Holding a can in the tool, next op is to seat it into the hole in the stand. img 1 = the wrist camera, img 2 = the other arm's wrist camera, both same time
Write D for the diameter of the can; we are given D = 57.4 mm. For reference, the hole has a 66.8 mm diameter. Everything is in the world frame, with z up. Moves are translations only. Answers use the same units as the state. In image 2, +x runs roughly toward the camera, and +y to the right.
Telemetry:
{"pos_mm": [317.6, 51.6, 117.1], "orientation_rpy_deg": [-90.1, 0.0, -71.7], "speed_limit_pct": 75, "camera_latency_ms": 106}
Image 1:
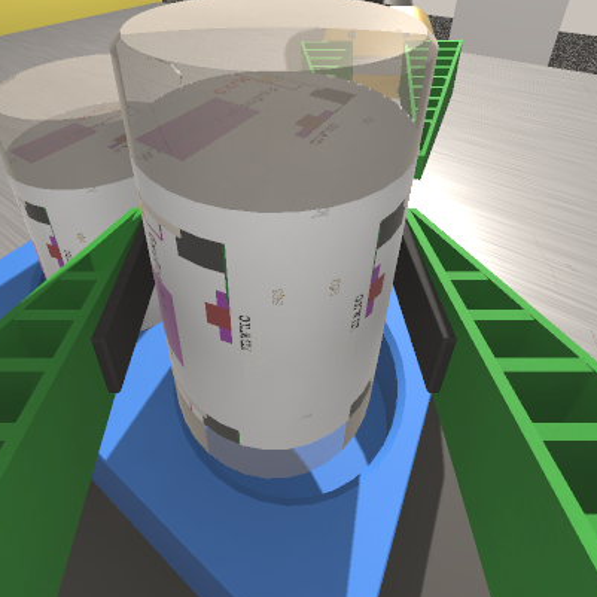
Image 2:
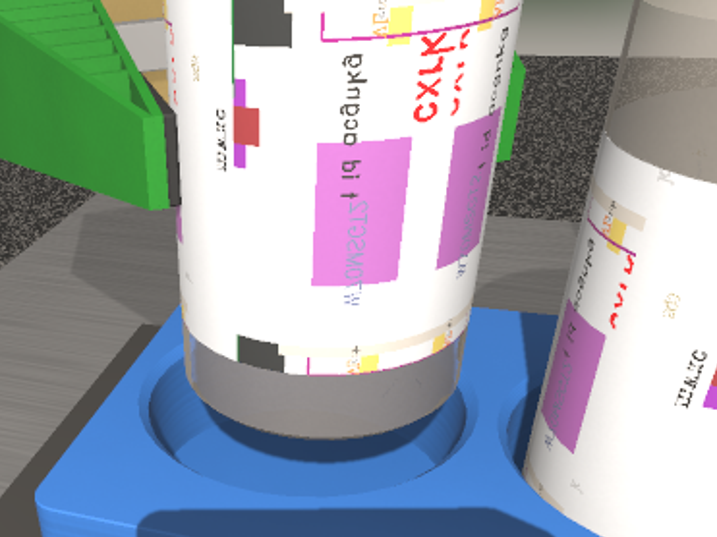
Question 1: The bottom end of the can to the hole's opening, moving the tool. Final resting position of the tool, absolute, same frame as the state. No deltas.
[322.4, 48.4, 114.0]

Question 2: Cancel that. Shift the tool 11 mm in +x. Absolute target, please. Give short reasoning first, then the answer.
Now at [317.6, 51.6, 117.1]
Move by [11.0, 0.0, 0.0]
x: 317.6 + 11.0 = 328.6
y: 51.6 + 0.0 = 51.6
z: 117.1 + 0.0 = 117.1
Final answer: [328.6, 51.6, 117.1]
